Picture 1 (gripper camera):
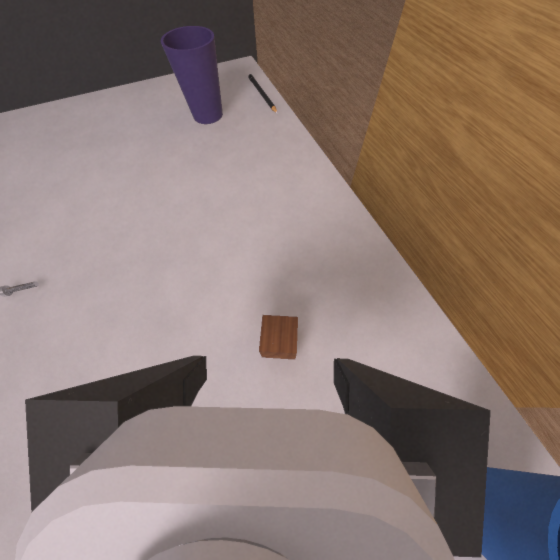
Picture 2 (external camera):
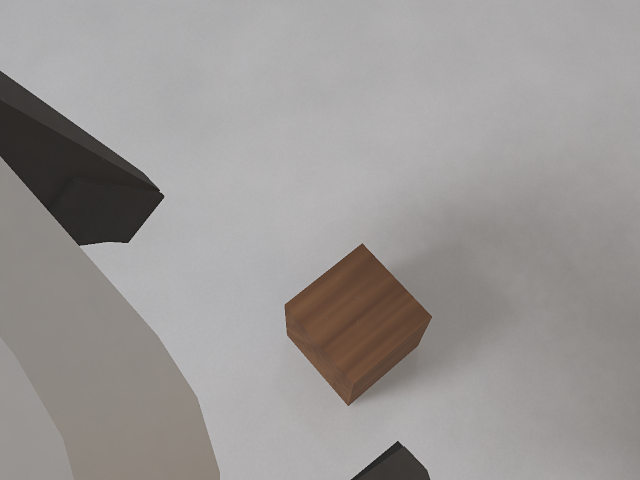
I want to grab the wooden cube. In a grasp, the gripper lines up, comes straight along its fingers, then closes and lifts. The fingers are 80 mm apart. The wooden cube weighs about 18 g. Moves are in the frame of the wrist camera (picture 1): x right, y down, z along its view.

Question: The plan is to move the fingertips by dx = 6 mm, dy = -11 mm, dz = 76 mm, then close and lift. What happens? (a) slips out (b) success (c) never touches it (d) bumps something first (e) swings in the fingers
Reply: b

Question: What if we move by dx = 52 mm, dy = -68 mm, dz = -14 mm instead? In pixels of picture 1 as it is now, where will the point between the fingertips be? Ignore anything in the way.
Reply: (358, 259)

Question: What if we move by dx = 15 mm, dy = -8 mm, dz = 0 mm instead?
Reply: (293, 356)

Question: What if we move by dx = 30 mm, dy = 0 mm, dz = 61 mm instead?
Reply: (306, 344)

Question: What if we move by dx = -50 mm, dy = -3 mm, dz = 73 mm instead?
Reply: (218, 337)

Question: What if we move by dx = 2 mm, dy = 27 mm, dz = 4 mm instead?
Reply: (273, 407)

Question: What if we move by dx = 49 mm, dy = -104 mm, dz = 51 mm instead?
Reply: (330, 222)

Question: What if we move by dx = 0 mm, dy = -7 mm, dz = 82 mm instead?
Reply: (273, 332)

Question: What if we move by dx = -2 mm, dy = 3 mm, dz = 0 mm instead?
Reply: (267, 373)
